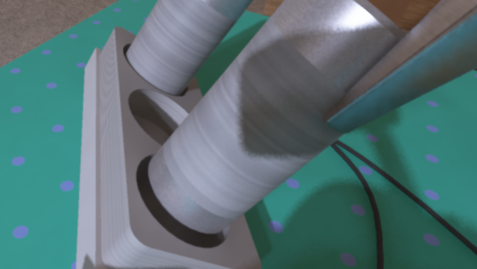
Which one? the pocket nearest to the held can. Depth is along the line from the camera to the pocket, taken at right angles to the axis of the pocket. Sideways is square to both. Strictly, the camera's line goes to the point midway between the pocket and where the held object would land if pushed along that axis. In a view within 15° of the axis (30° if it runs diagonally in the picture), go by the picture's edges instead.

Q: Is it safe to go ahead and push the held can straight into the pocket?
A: Yes. It's lined up and straight, so slide it straight in.
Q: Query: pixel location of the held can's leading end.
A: [187, 192]
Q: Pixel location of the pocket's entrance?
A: [184, 197]
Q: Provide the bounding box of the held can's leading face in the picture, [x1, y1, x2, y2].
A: [149, 158, 223, 231]
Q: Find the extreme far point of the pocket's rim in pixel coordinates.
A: [205, 177]
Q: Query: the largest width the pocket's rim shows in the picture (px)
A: 116 px
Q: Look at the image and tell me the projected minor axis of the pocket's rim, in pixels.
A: 65 px
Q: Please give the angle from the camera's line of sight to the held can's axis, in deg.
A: 57 deg
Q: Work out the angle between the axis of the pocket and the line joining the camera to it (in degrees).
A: 56 deg
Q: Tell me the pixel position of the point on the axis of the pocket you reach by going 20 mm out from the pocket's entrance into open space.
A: [211, 171]
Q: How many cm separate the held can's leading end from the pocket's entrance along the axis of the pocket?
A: 0.2 cm
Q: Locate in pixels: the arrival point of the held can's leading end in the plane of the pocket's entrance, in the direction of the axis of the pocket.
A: [185, 194]
